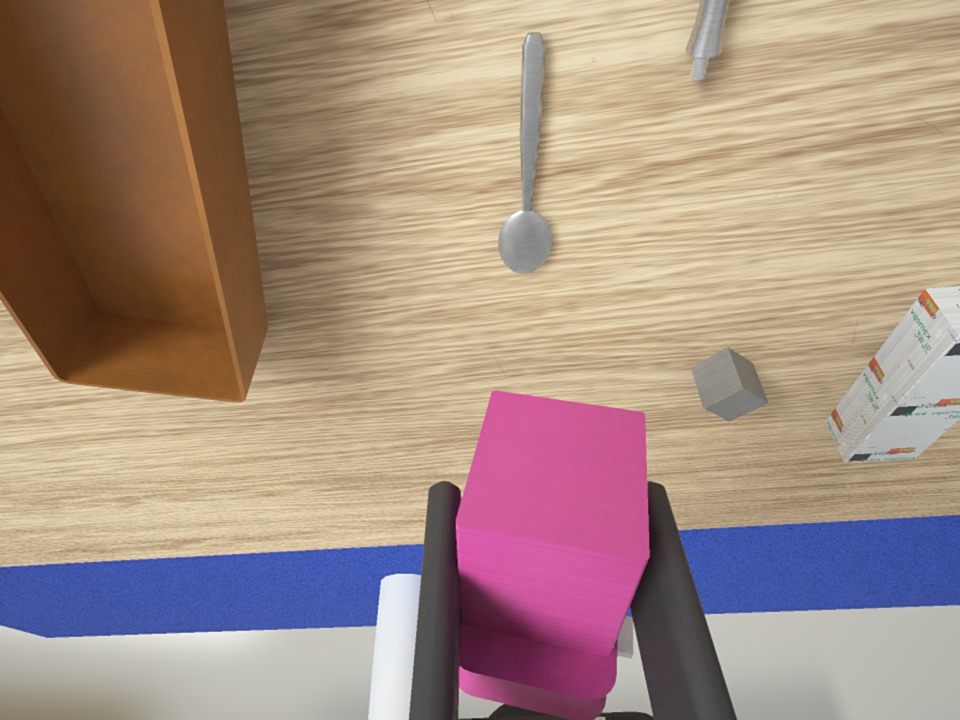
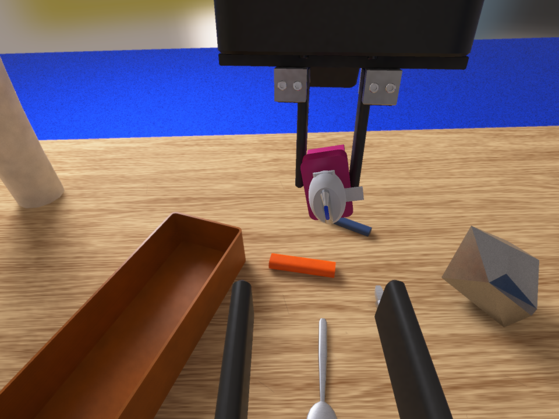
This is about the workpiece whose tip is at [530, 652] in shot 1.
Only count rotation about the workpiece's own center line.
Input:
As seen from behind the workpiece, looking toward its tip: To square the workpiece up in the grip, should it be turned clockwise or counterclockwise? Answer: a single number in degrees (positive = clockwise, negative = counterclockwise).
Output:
-12
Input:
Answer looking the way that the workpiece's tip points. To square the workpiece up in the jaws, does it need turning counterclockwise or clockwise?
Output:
counterclockwise
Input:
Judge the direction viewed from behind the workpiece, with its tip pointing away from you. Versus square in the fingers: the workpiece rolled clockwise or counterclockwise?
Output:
clockwise
